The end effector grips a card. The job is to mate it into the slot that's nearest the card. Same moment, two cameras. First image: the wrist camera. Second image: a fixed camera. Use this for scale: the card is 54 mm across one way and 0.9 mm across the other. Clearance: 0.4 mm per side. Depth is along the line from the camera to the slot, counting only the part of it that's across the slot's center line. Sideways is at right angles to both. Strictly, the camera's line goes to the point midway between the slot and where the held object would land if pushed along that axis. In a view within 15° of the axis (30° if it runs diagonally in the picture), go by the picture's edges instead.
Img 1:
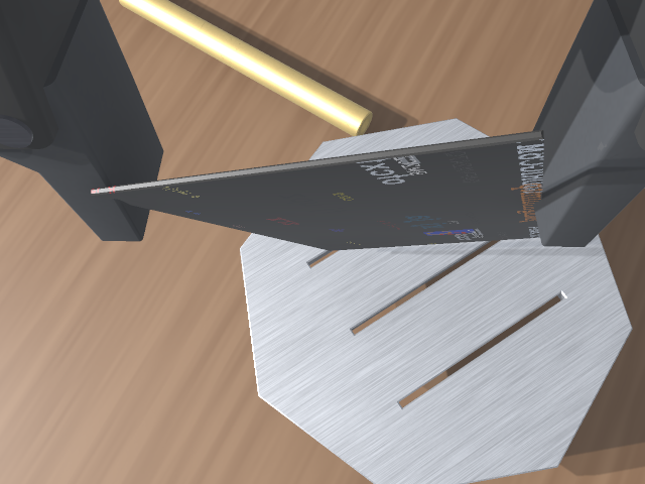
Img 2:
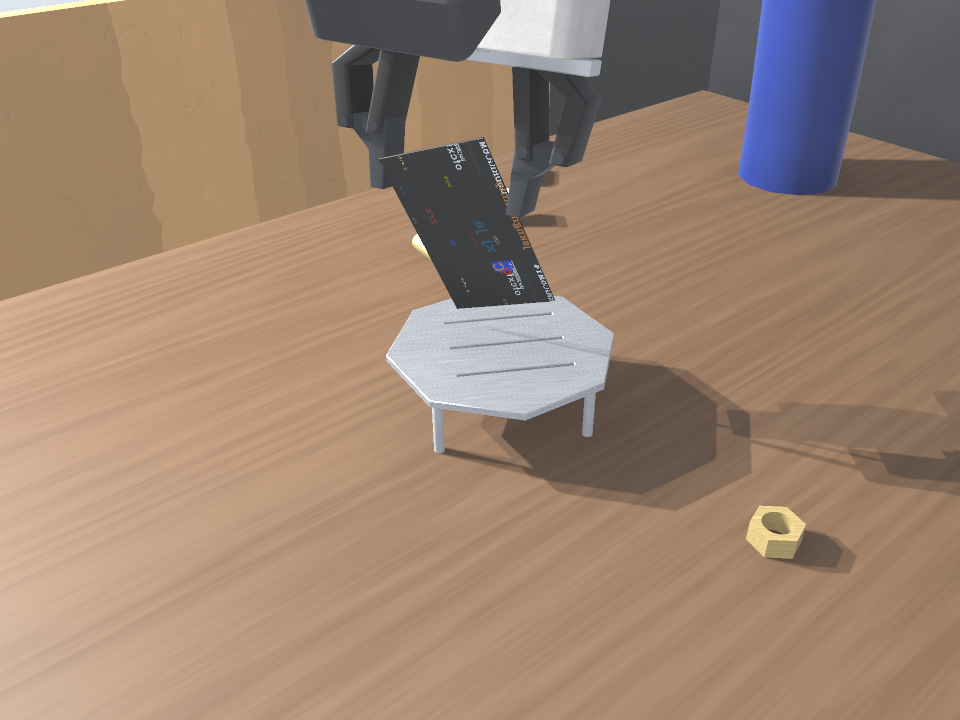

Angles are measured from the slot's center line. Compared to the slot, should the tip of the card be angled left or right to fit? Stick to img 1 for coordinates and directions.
Left.
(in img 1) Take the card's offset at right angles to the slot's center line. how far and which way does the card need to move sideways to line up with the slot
5.6 mm right
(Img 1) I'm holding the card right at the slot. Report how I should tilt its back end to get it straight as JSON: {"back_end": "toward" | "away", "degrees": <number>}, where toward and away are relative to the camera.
{"back_end": "away", "degrees": 19.7}
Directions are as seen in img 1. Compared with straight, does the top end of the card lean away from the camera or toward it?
toward
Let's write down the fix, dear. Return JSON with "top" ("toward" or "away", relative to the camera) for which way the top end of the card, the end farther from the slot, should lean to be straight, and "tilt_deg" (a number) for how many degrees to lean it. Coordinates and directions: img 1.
{"top": "away", "tilt_deg": 19.7}
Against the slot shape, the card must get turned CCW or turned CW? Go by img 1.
CCW
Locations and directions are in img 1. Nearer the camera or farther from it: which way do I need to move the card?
Nearer the camera.
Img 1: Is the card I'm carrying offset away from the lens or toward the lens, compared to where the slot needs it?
It's offset away from the lens.
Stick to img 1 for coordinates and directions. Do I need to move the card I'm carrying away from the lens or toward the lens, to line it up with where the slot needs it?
I need to move it toward the lens.
